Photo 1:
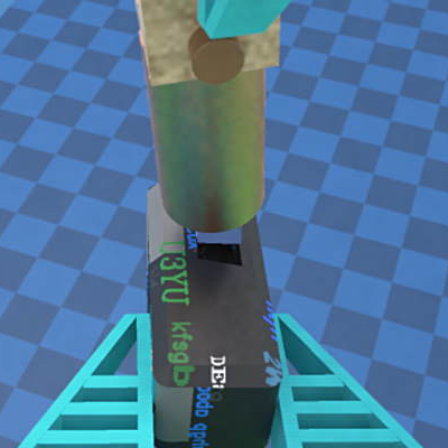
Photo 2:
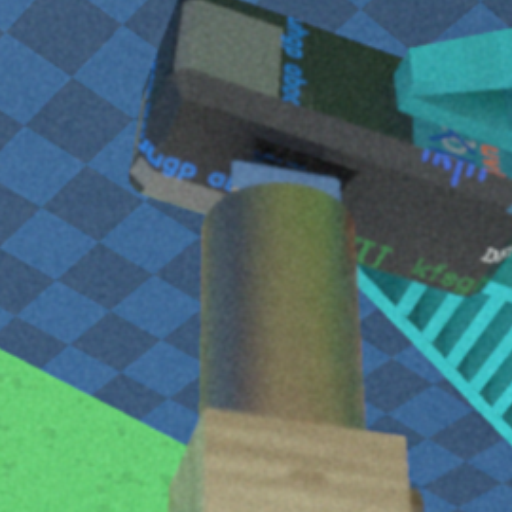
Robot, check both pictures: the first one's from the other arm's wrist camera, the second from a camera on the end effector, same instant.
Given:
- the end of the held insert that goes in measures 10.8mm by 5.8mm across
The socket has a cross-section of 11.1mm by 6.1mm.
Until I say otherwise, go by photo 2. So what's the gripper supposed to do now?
Swing the held insert's back end 4° left and 9° towards the camera, pivoting on its tip. Turn it 5° clockwise, as seen from its back end. Move the held insert 1.8 mm right. Then guide it straight in.
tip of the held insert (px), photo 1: (214, 220)
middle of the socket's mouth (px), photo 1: (217, 239)
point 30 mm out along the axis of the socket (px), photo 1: (237, 45)
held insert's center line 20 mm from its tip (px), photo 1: (207, 108)
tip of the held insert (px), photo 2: (277, 188)
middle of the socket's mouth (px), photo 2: (296, 177)
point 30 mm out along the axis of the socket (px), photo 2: (285, 401)
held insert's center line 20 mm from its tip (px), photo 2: (280, 356)
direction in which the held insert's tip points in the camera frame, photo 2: [0.02, -0.87, 0.49]
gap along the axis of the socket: 2.1 mm
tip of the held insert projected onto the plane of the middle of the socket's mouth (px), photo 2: (278, 175)
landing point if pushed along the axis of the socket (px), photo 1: (212, 231)
